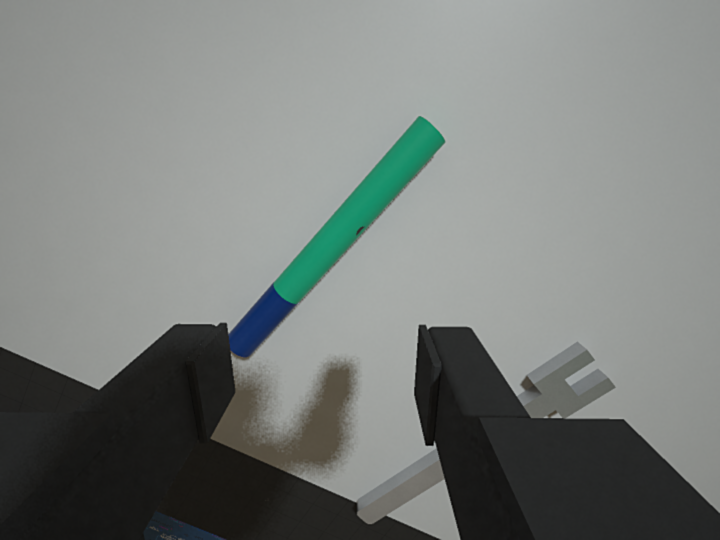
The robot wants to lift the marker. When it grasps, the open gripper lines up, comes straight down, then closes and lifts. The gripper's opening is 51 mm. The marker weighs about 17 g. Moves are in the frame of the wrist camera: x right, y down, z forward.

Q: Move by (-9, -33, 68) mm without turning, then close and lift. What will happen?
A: It's held firmly, and lifts cleanly.
